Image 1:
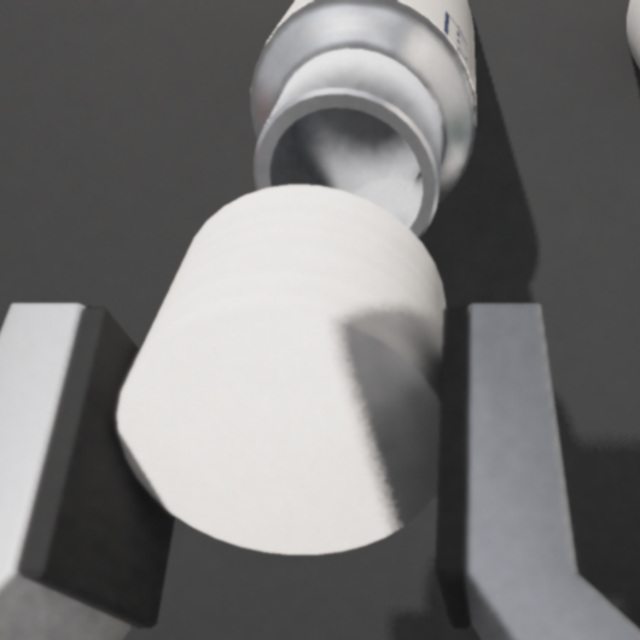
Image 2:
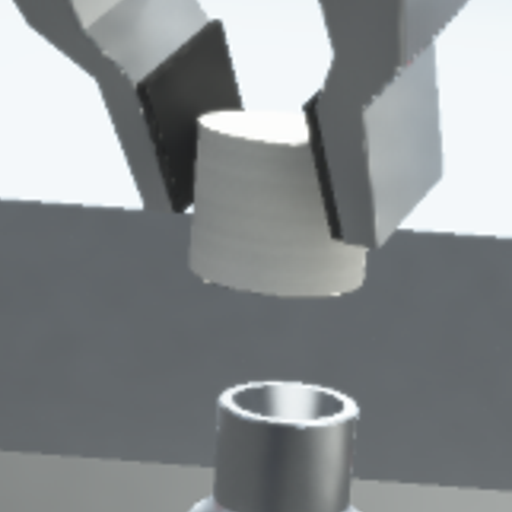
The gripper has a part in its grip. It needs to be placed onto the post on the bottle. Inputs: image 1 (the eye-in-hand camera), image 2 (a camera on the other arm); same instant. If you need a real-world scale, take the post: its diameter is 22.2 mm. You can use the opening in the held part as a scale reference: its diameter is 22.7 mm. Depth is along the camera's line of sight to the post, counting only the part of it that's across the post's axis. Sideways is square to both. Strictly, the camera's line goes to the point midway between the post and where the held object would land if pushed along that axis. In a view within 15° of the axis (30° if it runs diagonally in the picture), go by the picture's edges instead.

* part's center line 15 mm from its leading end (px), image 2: x=285, y=175
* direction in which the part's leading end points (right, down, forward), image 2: [-0.09, 0.91, 0.40]
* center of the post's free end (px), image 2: x=288, y=402
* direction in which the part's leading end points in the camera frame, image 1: [-0.07, -0.65, 0.76]
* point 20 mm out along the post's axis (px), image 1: x=324, y=265
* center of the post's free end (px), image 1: x=346, y=185
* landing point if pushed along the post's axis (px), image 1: x=341, y=218
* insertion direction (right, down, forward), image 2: [-0.07, 0.93, 0.37]
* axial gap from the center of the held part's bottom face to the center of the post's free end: 21.1 mm
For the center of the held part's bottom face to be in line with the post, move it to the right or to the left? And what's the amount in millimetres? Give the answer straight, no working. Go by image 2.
3.4 mm right
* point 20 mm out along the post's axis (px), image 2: x=297, y=278
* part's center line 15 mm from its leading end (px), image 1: x=299, y=396
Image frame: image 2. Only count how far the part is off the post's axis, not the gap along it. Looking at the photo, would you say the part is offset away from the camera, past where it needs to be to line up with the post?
No
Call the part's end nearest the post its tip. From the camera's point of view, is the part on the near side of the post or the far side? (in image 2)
The near side.
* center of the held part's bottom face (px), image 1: x=316, y=307
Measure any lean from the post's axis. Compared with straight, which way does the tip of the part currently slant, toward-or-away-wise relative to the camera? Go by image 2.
Away from the camera
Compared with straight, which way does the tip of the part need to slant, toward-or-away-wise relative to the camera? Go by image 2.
Toward the camera
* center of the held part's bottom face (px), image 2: x=275, y=273
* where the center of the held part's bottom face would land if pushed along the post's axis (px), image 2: x=266, y=405
